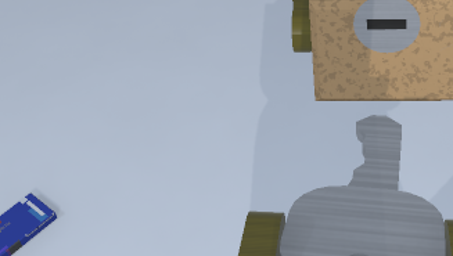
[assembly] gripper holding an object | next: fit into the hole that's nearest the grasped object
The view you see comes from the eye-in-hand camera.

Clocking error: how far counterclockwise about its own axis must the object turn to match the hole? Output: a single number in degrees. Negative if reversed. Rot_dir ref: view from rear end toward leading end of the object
2
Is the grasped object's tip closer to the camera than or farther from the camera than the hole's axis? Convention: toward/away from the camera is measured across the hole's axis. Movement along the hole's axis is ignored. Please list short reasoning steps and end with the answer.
Leading end at [379, 120], hole at [386, 24]
Gap along the axis ≈ 30.2 mm
Pushed straight in, it lands at [378, 35]
Its miss has a component of 10.7 px farther from the camera
Scale that way ≈ 4.04 px/mm
Offset = 10.7 / 4.04 = 2.6 mm
Final answer: farther
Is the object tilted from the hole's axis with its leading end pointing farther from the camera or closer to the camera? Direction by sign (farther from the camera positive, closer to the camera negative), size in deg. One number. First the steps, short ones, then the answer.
If it were straight, the object would be seen about 37° from end-on
It's seen about 28° from end-on
Its rear end leans 37 - 28 = 9° closer to the camera, so its leading end points farther from the camera
Final answer: 9
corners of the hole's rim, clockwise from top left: [366, 19], [406, 19], [406, 29], [366, 29]
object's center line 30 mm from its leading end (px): [366, 221]
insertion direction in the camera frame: [0.08, -0.41, 0.91]
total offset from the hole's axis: 3.3 mm
